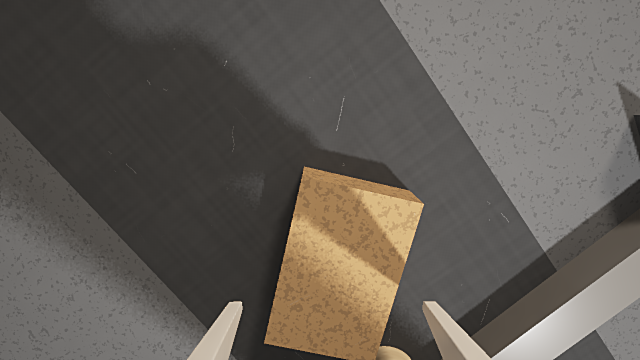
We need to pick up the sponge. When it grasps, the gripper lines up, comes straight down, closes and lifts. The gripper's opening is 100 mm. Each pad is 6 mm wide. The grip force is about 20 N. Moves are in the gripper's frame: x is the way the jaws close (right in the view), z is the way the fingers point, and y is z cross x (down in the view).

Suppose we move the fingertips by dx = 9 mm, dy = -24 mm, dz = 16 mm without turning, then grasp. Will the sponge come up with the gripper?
Yes

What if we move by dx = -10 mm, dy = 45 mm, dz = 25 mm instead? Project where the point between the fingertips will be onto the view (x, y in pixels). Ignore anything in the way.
(314, 344)
